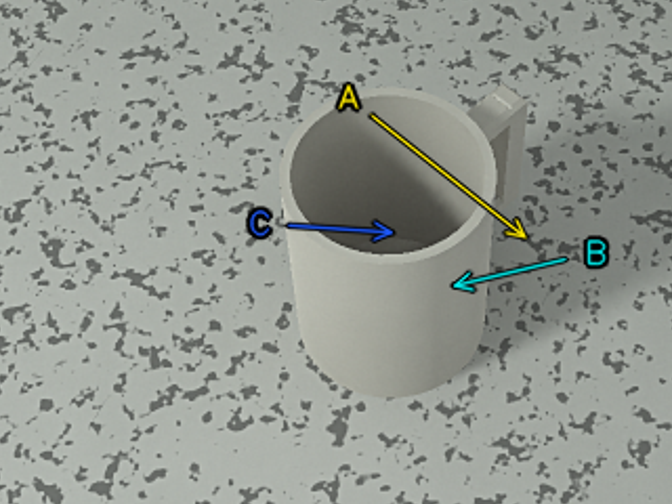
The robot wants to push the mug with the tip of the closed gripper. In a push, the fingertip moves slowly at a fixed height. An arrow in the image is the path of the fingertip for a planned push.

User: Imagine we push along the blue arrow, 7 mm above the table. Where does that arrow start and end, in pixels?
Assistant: From [288, 225] to [391, 232]

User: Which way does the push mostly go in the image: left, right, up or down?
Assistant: right

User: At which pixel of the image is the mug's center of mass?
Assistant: [402, 246]

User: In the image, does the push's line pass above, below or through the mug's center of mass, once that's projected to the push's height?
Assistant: Above it

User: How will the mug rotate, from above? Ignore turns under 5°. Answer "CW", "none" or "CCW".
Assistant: CW
